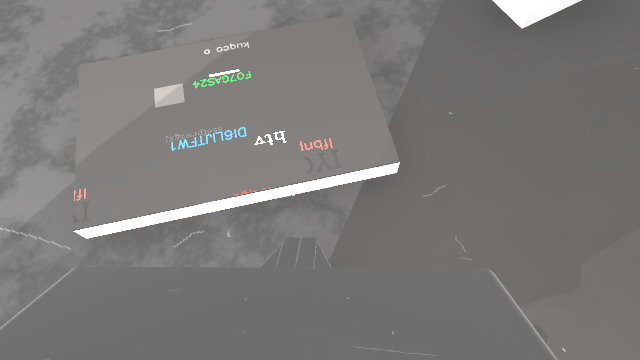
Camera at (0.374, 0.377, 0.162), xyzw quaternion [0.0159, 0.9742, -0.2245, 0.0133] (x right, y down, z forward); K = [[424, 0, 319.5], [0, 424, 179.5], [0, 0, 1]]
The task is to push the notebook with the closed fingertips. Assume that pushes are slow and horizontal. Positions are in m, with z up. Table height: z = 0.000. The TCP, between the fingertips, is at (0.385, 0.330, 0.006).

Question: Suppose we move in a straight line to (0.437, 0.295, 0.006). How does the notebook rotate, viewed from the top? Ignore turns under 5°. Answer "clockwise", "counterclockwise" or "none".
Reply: clockwise

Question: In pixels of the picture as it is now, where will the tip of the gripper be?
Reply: (177, 172)

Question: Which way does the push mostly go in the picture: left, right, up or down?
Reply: left

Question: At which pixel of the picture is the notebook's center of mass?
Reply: (230, 116)

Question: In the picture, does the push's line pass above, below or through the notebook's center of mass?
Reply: Below it

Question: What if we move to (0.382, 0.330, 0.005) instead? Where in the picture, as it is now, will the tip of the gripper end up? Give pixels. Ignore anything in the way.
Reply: (308, 250)
